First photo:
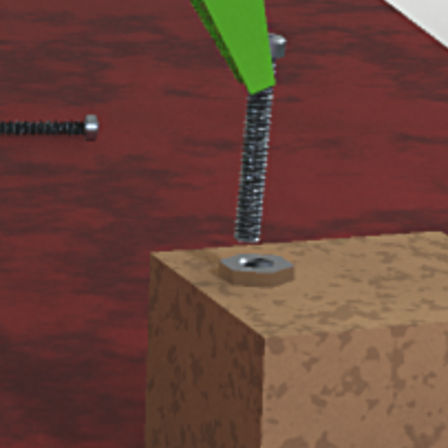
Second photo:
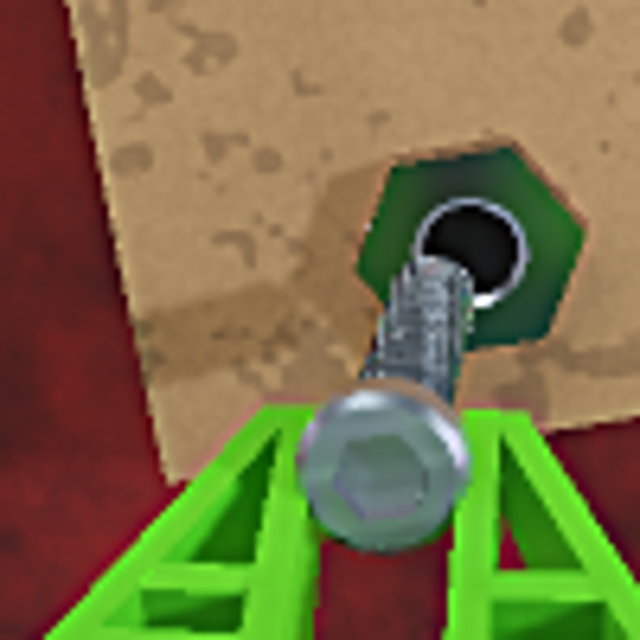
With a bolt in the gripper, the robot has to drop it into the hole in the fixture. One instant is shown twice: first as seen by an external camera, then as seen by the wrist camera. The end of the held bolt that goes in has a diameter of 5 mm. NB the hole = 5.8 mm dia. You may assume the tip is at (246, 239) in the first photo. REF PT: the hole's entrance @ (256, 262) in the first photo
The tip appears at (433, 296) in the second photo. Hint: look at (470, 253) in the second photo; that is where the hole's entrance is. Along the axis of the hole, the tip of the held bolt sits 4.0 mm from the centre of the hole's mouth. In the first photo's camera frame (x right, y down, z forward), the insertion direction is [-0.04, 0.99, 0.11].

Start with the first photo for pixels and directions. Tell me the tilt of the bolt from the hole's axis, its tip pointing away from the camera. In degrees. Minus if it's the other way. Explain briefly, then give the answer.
If it were straight, the bolt would be seen about 75° from end-on
It's seen about 76° from end-on
Its back end leans 76 - 75 = 1° further from the camera, so its tip points nearer to the camera
Final answer: -1

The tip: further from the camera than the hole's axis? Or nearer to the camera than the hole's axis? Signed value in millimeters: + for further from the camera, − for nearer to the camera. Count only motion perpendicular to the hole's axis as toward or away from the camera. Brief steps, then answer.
The first photo: tip at (246, 239), hole at (256, 262)
The second photo: tip at (433, 296), hole at (470, 253)
Let g be the gap along the axis, d the offset away from the first photo's camera, and s the offset to the right in the first photo
s ≈ -2.0 mm
In the first photo it looks 4.2 mm out along the axis: 0.96 g + 0.26 d = 4.2
In the second photo it looks -1.6 mm across the axis (right is positive): -1.0 d + 0.05 s = -1.6
Solving: g = 4.0 mm, d = 1.5 mm
Final answer: 1.5

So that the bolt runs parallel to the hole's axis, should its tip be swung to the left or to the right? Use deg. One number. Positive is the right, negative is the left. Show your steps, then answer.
Tip at (246, 239)
20 mm back along its center line: (256, 133)
If it were straight, that would be at (250, 133)
The difference has a component of 5.9 px to the right
At about 5.41 px/mm, that's 5.9 / 5.41 = 1.1 mm
Its back end leans asin(1.1 / 20) = 3° that way, so its tip points to the left
Final answer: 3

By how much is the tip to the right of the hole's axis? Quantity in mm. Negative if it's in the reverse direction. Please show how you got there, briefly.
Tip at (246, 239), hole at (256, 262)
Gap along the axis ≈ 4.0 mm
Pushed straight in, it lands at (245, 260)
Its miss has a component of 10.9 px to the left
Scale that way ≈ 5.39 px/mm
Offset = 10.9 / 5.39 = 2.0 mm
Final answer: -2.0
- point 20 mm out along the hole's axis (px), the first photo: (260, 157)
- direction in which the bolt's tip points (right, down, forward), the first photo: [-0.09, 0.99, 0.10]
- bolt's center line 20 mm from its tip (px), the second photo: (409, 378)
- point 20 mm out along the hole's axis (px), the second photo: (453, 348)
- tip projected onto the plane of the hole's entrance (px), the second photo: (437, 278)

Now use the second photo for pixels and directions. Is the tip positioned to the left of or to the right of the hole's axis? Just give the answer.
left
